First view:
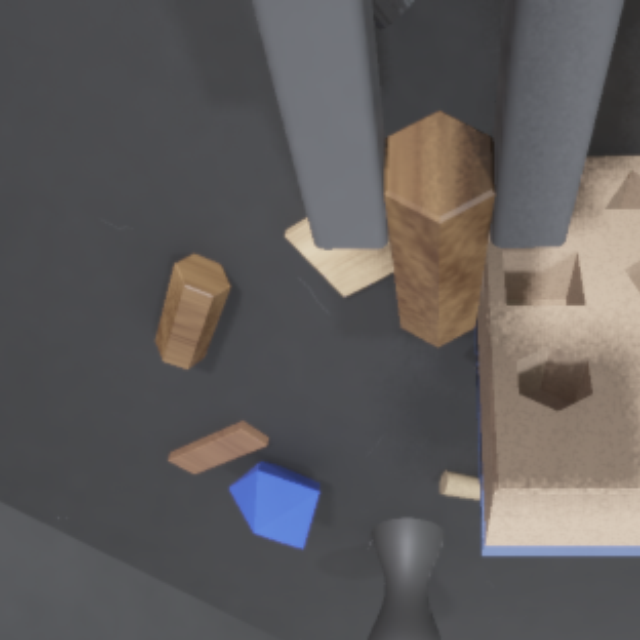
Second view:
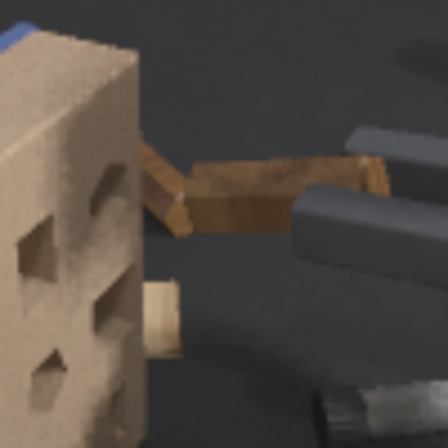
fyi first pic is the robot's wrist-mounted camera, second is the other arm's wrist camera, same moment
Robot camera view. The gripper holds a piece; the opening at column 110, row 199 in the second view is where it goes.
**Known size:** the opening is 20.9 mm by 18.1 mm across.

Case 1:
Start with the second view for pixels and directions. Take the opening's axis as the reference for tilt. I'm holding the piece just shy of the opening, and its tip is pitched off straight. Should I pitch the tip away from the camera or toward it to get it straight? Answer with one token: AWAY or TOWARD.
TOWARD
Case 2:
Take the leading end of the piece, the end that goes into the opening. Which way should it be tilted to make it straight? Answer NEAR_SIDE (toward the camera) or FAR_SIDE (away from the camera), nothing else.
NEAR_SIDE
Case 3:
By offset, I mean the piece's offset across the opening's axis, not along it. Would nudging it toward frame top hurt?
Yes
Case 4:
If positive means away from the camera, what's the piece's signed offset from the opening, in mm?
+31 mm
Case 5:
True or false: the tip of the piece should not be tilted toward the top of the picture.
False
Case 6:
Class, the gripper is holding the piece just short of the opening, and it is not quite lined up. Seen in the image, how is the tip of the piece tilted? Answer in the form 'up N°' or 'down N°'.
down 14°
